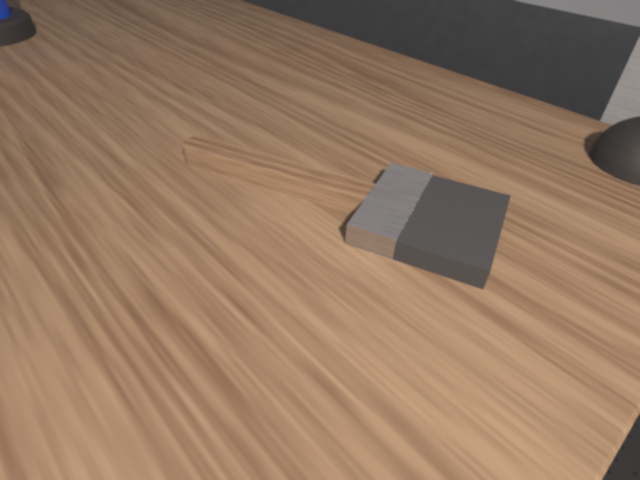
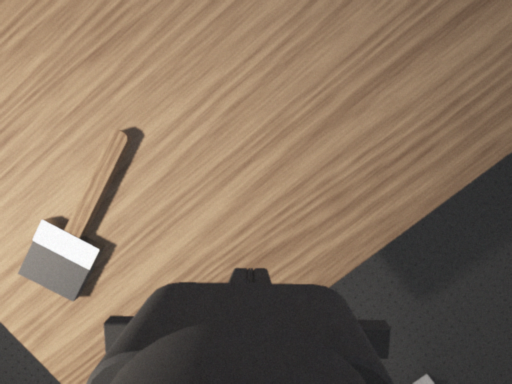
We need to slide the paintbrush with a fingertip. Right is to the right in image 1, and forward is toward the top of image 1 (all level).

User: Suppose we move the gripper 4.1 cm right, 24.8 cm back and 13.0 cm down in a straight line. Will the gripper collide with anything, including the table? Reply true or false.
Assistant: false
